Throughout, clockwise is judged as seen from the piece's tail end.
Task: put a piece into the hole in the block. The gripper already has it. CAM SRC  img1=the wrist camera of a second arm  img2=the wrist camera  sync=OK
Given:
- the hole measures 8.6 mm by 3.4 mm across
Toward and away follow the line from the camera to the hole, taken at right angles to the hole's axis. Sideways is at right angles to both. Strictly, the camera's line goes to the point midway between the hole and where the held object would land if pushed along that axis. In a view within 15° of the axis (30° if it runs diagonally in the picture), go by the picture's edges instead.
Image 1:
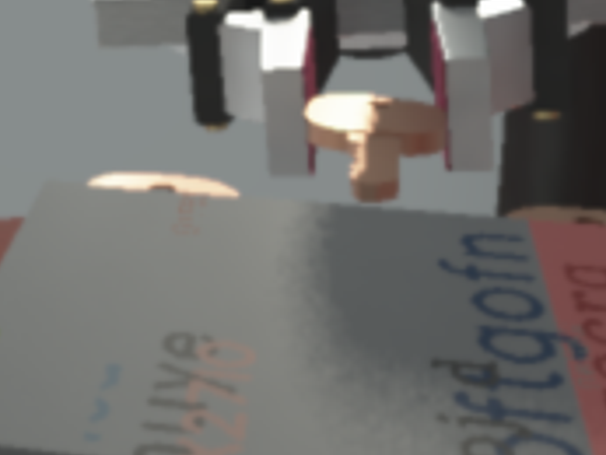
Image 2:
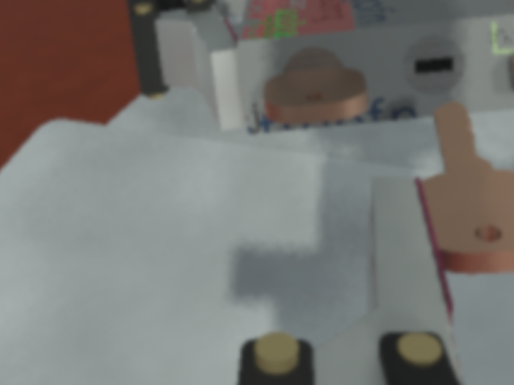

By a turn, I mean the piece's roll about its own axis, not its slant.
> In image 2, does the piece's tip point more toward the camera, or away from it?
away
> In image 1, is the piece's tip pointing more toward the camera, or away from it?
toward
